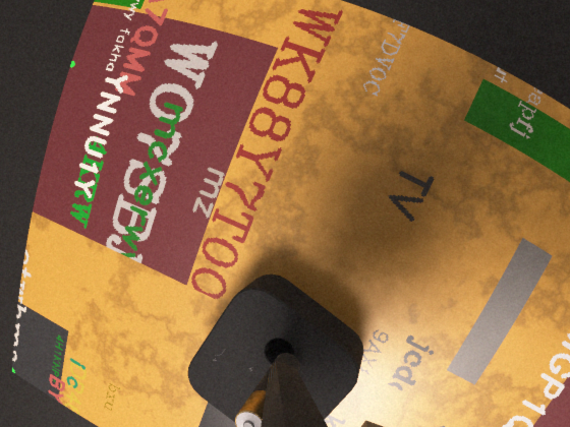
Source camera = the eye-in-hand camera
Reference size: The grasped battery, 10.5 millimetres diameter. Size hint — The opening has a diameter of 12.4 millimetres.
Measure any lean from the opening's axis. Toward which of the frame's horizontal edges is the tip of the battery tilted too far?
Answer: Toward the top edge
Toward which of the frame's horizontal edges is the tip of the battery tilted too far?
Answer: Toward the top edge
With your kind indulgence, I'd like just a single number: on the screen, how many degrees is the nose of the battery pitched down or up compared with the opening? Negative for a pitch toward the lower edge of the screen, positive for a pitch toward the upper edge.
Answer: +3.7°
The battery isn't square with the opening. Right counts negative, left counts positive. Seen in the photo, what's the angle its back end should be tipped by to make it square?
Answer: -3.0°
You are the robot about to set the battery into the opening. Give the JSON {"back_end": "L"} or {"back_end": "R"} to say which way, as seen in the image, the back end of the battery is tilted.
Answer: {"back_end": "L"}
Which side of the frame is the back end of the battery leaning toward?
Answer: Left
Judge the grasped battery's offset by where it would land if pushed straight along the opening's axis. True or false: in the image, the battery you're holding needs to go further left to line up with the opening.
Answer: True
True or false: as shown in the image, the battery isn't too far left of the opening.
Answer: True
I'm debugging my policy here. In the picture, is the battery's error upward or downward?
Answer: Downward
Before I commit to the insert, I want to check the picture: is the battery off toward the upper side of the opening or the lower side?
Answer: It's off toward the lower side in the picture.
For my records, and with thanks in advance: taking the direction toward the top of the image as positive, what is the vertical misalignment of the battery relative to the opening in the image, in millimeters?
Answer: -3.4 mm
